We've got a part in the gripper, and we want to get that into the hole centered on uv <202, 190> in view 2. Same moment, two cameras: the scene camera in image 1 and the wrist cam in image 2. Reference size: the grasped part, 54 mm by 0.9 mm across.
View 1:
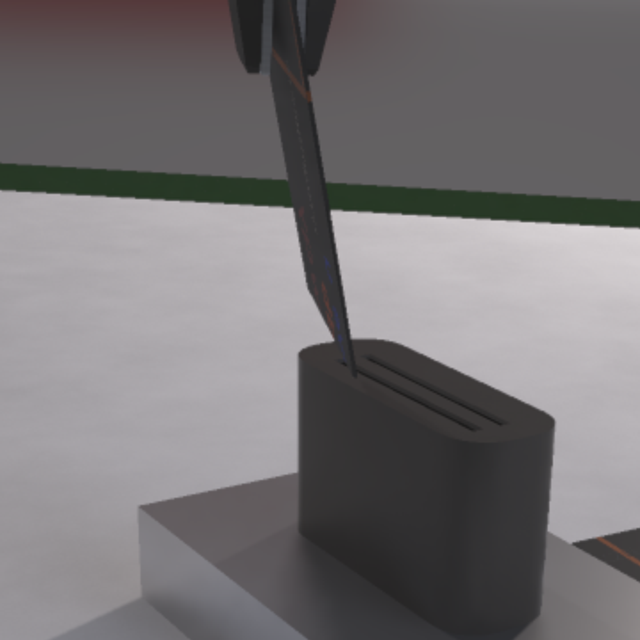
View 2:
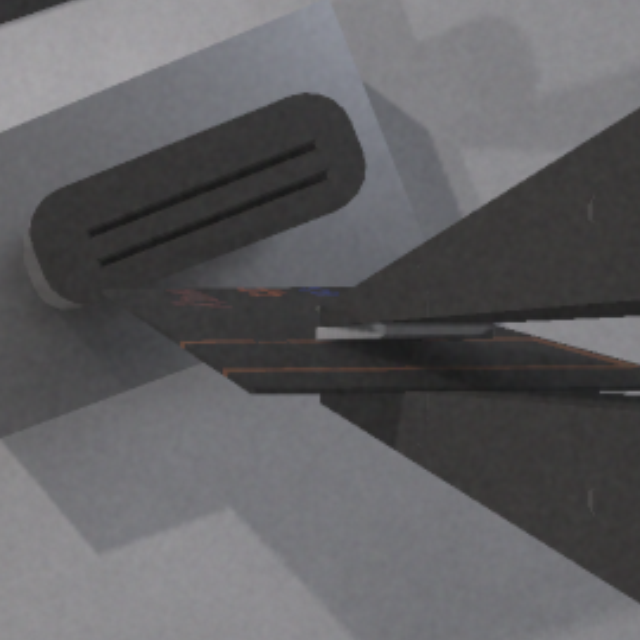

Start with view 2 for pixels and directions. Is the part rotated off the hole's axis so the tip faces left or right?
Left
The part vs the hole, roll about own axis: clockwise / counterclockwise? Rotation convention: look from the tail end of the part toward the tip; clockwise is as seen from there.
Clockwise
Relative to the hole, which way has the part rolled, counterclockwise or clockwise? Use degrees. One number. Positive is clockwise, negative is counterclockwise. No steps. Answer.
21
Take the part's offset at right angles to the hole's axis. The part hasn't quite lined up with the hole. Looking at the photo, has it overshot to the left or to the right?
It has overshot to the right.
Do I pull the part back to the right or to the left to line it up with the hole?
left
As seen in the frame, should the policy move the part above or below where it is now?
Above
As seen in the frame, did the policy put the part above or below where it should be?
Below
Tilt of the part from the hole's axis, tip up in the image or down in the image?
Up
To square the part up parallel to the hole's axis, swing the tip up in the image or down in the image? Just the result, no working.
Down
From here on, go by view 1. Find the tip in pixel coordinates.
[330, 330]
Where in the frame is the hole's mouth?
[431, 387]
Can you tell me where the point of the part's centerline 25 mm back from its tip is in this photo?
[312, 222]
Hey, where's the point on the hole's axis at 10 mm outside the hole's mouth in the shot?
[433, 345]
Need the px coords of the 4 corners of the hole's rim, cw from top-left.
[365, 357], [371, 356], [504, 421], [498, 423]
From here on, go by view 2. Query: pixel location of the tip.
[227, 290]
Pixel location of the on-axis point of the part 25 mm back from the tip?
[273, 308]
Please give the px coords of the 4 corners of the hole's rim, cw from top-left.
[93, 230], [311, 143], [314, 149], [95, 236]
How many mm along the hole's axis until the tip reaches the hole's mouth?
15 mm
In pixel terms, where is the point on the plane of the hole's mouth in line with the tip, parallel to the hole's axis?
[209, 293]
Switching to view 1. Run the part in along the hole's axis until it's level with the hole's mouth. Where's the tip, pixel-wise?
[330, 394]
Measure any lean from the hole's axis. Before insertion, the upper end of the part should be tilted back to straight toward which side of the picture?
Right
